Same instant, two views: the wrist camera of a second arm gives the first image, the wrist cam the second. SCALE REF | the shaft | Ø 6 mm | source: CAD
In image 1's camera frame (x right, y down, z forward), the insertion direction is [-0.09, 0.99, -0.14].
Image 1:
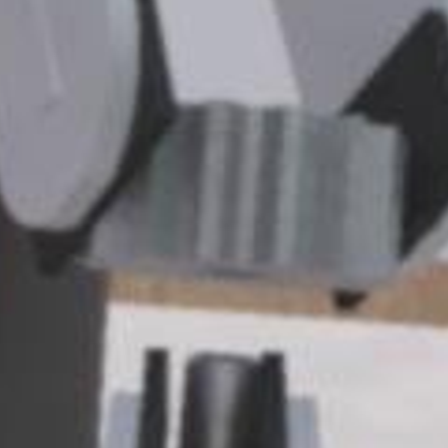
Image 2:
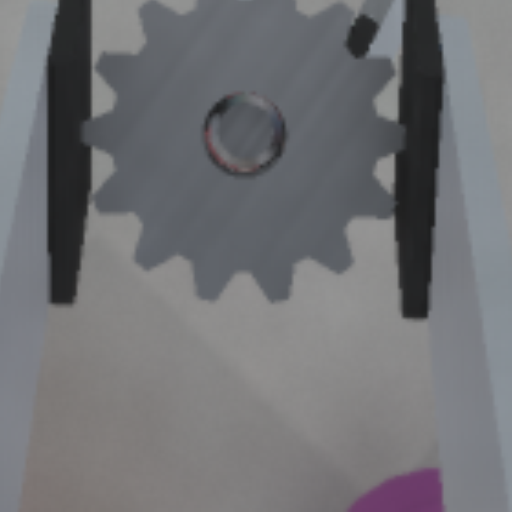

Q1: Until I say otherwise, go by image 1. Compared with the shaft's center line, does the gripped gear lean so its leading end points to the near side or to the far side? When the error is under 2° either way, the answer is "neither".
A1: neither
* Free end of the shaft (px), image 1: (225, 353)
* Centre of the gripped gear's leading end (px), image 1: (233, 274)
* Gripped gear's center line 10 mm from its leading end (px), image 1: (244, 142)
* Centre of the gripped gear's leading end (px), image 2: (244, 131)
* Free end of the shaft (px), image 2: (245, 130)
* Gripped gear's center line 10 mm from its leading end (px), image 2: (244, 134)
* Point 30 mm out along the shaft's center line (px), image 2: (246, 133)
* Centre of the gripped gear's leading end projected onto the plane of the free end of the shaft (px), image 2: (244, 130)
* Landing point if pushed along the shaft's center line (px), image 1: (226, 353)
